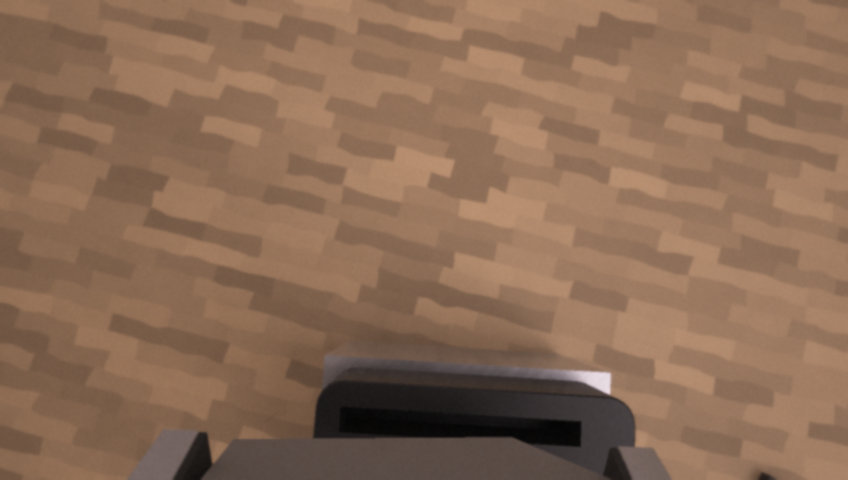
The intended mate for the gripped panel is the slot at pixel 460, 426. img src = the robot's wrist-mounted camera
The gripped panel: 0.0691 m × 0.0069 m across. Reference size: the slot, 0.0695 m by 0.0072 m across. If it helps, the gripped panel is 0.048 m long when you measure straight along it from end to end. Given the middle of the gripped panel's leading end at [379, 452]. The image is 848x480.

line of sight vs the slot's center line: 14°
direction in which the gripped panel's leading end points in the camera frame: [-0.22, 0.21, 0.95]
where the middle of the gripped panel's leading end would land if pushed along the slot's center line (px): [384, 432]
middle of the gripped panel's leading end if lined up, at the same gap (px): [467, 446]
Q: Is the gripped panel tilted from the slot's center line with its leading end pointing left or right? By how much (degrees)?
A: left, 12°
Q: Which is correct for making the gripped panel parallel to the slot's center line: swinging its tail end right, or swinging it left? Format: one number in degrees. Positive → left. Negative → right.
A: 12
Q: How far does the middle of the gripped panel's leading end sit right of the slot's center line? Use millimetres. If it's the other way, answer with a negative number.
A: -21.6
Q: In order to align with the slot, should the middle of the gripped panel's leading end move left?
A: no
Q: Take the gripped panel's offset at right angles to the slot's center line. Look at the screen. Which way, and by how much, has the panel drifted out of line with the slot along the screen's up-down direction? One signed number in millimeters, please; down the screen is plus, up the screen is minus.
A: +1.4 mm
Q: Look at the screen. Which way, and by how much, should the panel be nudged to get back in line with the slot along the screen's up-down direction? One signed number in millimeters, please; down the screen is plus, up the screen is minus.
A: -1.4 mm
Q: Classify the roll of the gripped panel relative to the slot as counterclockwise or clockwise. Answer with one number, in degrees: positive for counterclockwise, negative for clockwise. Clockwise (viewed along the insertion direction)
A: 1
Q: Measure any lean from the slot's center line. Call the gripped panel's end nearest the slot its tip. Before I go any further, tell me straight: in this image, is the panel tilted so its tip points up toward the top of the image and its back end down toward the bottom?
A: No
